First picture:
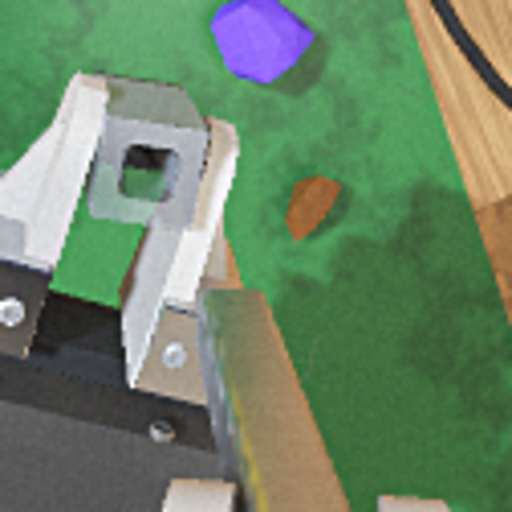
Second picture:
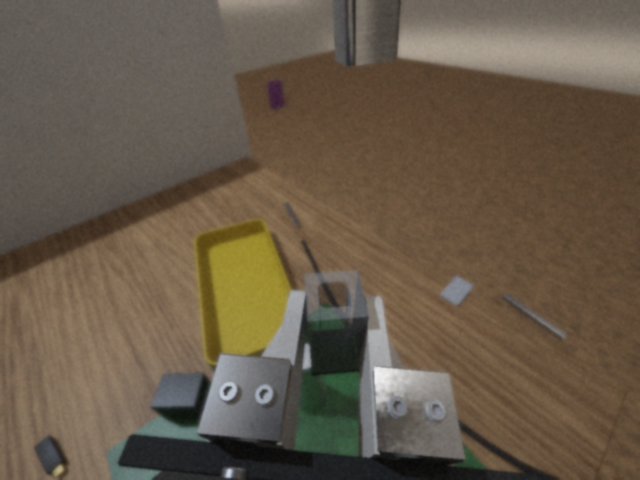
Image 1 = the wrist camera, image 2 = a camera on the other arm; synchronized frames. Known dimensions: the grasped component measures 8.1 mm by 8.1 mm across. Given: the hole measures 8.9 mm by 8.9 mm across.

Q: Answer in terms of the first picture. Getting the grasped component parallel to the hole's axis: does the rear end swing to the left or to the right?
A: right
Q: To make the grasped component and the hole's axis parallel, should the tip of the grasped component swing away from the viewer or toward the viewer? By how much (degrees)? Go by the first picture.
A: toward, 4 deg
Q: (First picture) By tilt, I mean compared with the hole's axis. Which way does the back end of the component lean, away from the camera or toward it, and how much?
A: Toward the camera, 4 degrees.
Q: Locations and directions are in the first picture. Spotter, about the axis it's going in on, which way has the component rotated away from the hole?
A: Counterclockwise
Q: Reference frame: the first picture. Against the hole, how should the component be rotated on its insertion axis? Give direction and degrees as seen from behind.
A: Clockwise 8°
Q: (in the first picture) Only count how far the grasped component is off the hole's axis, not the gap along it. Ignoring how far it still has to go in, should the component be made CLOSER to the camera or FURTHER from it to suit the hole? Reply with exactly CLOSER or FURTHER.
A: CLOSER
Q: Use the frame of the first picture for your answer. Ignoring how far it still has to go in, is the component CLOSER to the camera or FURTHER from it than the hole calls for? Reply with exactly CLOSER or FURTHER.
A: FURTHER
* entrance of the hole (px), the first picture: [149, 174]
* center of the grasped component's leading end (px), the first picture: [231, 322]
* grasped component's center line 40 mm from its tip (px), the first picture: [280, 489]
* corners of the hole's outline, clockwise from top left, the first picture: [127, 144], [181, 152], [171, 204], [118, 197]
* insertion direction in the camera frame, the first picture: [-0.17, -0.32, 0.93]
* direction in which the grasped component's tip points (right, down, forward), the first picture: [-0.11, -0.27, 0.96]
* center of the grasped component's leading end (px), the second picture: [365, 58]
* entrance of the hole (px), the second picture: [334, 293]
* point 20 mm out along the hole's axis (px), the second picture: [336, 243]
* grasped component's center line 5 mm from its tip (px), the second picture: [365, 17]
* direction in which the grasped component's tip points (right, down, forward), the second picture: [0.09, 0.75, 0.65]
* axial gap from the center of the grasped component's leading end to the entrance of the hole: 58.3 mm
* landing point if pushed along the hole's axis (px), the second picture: [346, 292]
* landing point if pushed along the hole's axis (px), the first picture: [171, 177]
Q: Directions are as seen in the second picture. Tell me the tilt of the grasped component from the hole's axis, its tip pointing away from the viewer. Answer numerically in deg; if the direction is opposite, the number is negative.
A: -2
